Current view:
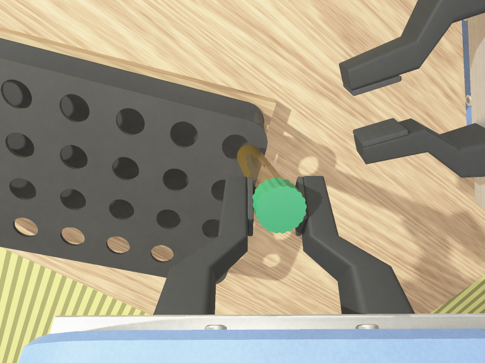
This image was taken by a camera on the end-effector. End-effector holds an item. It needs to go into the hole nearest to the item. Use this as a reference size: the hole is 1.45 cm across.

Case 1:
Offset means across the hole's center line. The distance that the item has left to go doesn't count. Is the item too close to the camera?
No.
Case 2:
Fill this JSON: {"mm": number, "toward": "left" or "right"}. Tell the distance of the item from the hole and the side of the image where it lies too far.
{"mm": 7.0, "toward": "right"}
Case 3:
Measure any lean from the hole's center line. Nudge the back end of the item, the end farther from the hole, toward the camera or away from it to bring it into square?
Away from it
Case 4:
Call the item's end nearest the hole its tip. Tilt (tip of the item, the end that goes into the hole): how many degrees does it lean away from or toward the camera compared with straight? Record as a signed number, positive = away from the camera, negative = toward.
11°
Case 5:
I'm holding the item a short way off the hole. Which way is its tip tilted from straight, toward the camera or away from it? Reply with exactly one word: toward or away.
away
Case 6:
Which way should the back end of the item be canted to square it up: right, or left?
It should be canted left.
